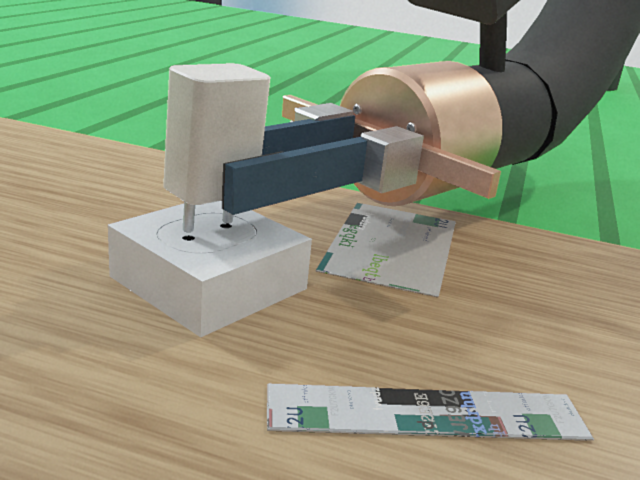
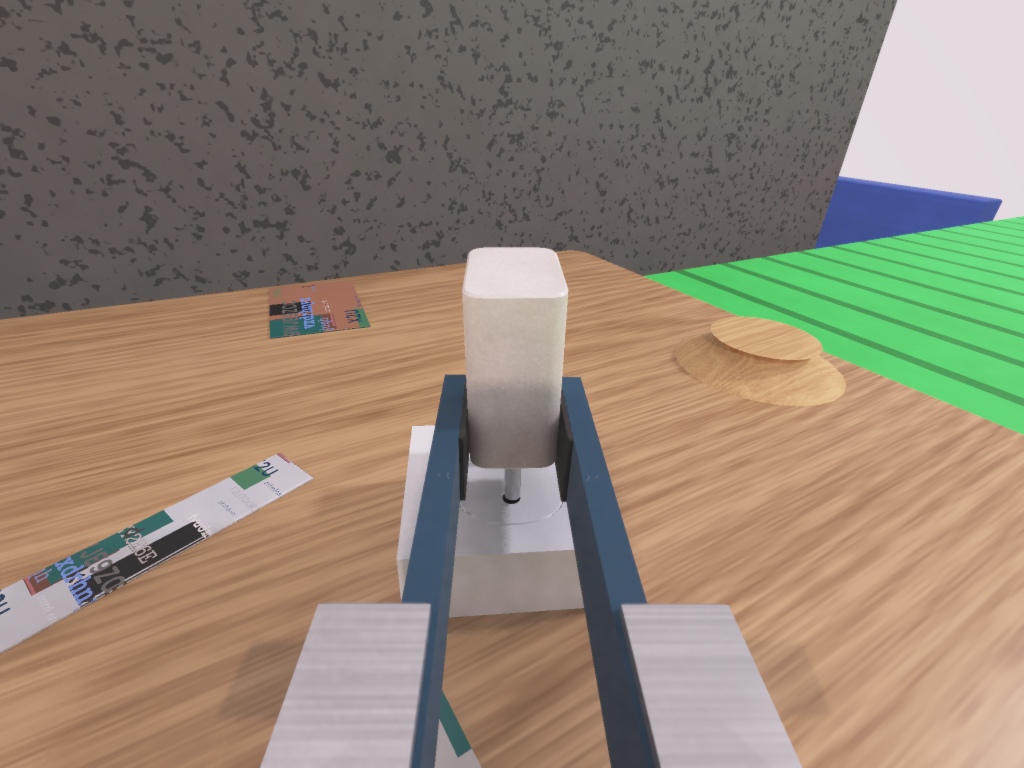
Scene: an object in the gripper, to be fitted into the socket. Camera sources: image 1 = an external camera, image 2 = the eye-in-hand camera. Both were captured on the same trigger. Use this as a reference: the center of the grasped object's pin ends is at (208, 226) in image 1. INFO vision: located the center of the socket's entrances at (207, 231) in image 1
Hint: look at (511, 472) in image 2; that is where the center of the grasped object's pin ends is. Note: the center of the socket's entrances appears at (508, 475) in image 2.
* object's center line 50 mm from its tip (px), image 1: (218, 102)
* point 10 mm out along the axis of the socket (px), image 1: (208, 208)
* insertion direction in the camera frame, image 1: [-0.10, 0.90, 0.43]
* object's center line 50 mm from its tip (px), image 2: (513, 314)
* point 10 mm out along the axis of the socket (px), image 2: (509, 448)
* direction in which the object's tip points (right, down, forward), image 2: [-0.01, 0.85, 0.53]
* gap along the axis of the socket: 1.9 mm
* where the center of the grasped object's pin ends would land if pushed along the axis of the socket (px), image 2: (511, 477)
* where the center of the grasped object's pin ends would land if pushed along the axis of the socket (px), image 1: (208, 230)

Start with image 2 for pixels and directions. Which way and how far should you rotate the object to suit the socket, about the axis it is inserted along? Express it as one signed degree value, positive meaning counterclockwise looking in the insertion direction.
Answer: +5°

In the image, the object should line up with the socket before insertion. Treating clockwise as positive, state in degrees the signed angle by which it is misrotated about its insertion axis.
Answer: +5°

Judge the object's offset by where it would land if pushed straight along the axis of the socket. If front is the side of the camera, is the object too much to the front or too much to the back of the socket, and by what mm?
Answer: Too much to the front, 0.8 mm.

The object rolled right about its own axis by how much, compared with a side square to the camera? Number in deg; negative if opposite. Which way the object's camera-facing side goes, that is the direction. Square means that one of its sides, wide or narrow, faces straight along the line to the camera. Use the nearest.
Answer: 2

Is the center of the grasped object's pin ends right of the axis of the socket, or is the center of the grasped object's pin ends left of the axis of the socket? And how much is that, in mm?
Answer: right, 1.1 mm

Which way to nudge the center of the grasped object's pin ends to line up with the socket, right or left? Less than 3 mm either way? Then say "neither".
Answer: neither

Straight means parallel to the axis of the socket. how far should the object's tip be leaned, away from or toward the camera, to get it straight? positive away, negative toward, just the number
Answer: -2°

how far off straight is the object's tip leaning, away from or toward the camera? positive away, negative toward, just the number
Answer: +2°

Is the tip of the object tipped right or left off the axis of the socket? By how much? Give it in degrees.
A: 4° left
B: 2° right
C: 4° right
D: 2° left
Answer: B
